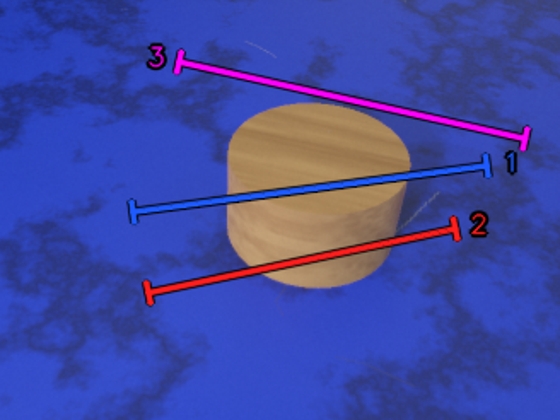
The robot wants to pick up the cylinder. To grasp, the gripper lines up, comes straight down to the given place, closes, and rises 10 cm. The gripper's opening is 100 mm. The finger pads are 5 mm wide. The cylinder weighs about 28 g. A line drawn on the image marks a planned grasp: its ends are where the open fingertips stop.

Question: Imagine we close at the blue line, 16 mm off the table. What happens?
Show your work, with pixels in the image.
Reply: Open fingertips: (133, 211) and (486, 165)
Way in: clear.
The fingers overlap it by 10 mm from their tips.
Width at the pads: 47 mm
Once gripped, the pads press on it head-on.
Weight: about 28 g
Center of mass: (313, 191), 2 mm horizontally from the middle of where it's gripped
The pads can hold that.
Answer: It's held firmly, and lifts cleanly.
